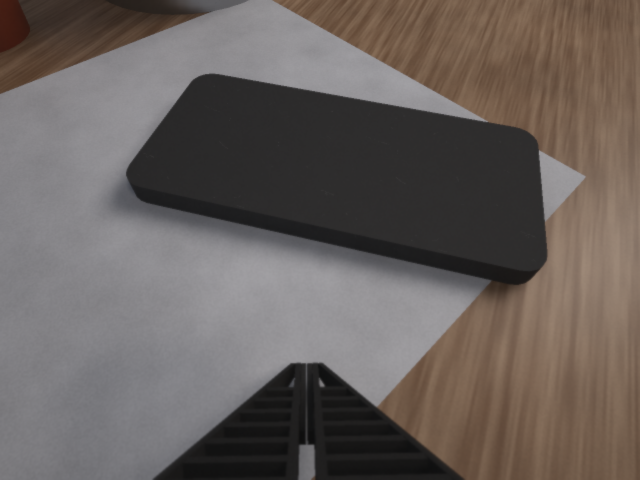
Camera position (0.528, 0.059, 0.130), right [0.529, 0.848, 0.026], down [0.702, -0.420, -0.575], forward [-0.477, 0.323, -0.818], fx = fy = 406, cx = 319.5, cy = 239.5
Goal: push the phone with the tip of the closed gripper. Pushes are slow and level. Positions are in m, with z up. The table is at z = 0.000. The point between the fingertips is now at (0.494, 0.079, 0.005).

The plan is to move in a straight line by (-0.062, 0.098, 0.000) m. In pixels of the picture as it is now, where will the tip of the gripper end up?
(420, 141)

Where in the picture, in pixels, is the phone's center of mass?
(340, 163)

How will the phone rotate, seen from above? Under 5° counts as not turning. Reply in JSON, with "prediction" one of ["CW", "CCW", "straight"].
{"prediction": "CCW"}

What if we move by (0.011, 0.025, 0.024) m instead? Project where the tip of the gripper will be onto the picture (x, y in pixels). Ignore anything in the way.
(407, 326)

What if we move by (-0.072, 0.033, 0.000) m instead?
(286, 179)
